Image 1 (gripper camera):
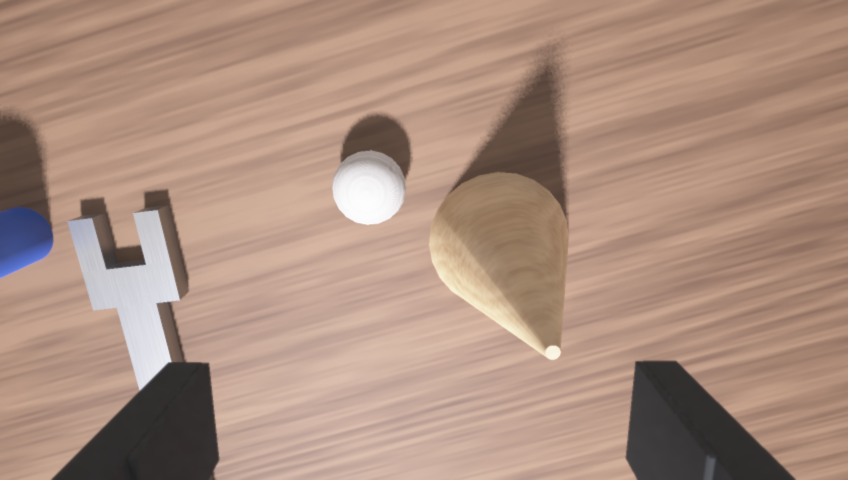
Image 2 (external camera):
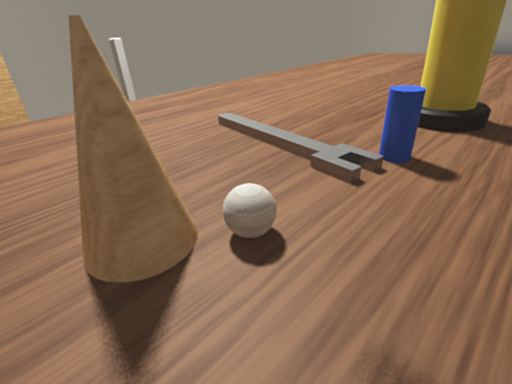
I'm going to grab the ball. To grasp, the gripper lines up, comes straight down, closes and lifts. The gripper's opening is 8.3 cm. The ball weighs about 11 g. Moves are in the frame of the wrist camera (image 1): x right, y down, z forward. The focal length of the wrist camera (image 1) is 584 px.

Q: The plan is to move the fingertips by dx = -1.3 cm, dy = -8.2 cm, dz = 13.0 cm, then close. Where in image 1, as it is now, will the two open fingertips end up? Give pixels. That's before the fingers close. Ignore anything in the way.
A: [294, 126] and [490, 125]

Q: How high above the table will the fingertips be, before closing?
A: 2.2 cm

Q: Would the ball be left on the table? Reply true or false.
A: true
